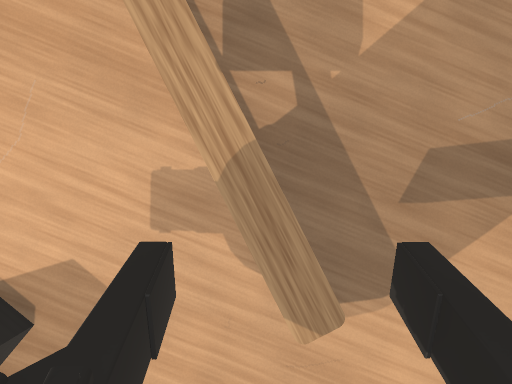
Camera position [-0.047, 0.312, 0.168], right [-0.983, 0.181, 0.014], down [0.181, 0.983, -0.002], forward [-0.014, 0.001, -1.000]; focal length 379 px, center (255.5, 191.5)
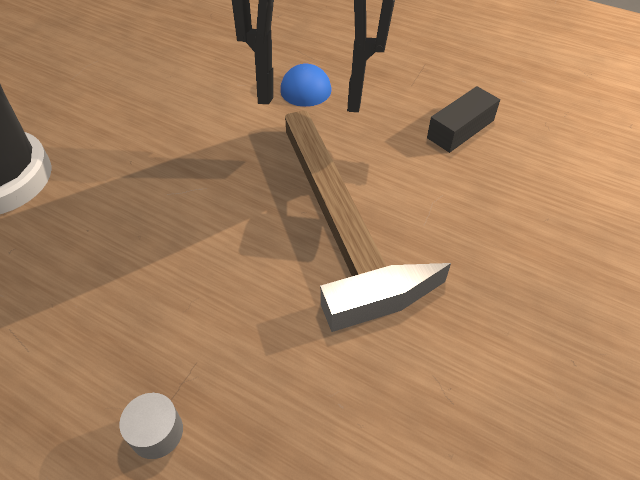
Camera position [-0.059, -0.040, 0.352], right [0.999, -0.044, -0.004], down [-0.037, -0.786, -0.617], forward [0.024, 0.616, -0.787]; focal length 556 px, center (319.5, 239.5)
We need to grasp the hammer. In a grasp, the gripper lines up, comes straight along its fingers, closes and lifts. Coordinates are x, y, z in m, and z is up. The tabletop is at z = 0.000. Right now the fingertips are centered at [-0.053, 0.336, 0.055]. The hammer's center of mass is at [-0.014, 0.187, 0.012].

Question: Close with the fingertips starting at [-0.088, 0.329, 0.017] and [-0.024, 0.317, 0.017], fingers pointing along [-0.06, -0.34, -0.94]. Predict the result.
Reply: It slips out of the fingers as they lift.
